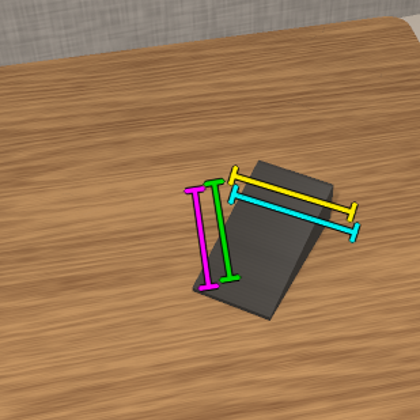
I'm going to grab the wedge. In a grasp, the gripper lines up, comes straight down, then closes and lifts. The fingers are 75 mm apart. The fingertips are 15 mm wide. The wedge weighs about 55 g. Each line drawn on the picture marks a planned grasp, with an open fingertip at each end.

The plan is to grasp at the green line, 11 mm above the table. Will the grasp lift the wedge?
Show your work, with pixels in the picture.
Open fingertips: (214, 182) and (230, 278)
Way in: clear.
The fingers overlap it by 6 mm from their tips.
They meet a corner or a slope.
That's too steep for friction to hold.
Answer: No.
